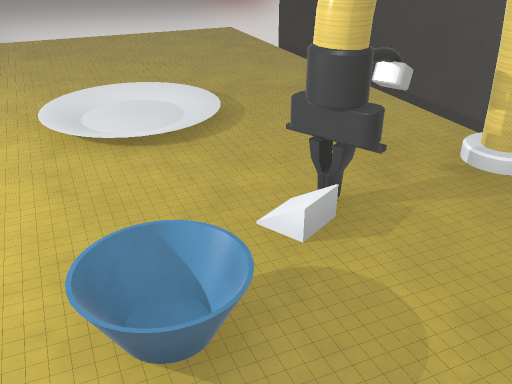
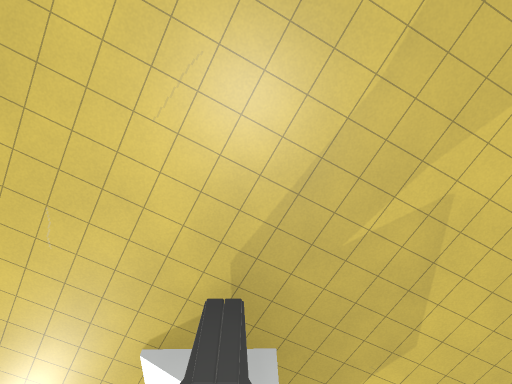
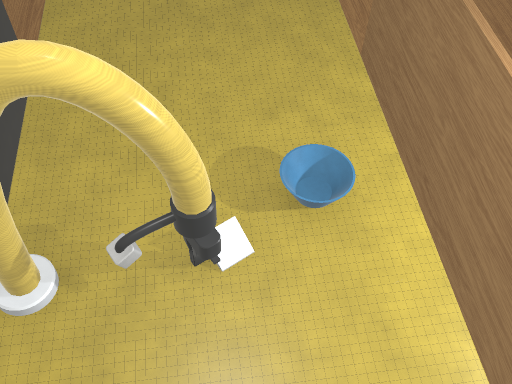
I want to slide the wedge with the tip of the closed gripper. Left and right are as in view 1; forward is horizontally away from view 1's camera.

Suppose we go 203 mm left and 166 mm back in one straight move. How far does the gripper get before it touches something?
About 6 mm
